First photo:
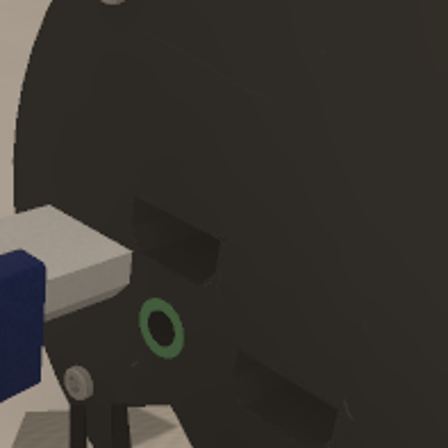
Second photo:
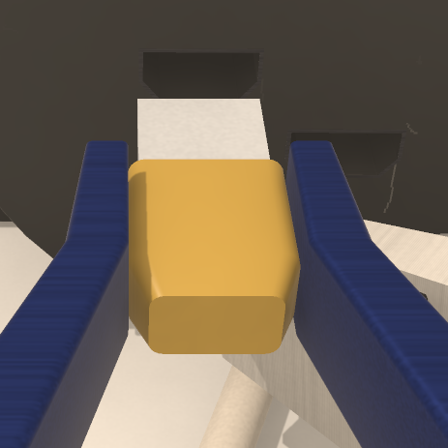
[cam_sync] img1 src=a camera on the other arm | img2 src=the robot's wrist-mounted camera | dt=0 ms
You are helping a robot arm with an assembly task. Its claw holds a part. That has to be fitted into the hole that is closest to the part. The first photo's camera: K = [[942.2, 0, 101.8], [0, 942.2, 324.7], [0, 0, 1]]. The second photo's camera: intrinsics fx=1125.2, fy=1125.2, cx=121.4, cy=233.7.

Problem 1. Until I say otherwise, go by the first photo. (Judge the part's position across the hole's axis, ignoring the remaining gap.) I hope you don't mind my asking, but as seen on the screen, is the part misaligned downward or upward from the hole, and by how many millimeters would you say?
Upward, 2 mm
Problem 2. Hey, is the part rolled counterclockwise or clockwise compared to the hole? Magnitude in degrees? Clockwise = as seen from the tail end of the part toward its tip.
0 deg
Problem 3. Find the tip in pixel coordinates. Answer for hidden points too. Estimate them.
[88, 252]
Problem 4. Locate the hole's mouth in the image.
[172, 243]
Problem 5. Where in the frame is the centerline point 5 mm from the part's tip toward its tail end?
[61, 261]
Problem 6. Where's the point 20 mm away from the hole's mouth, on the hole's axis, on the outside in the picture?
[71, 276]
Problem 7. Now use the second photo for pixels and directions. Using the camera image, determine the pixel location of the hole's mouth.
[200, 76]
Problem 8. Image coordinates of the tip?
[197, 120]
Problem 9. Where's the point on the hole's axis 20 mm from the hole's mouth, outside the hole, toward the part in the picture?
[206, 148]
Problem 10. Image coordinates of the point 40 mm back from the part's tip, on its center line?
[214, 306]
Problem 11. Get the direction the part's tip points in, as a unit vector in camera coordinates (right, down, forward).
[0.00, -0.64, 0.77]
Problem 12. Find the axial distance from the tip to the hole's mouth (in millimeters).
16 mm
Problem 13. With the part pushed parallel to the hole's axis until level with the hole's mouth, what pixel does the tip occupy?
[192, 64]
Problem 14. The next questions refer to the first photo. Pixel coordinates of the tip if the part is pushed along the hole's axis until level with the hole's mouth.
[168, 227]
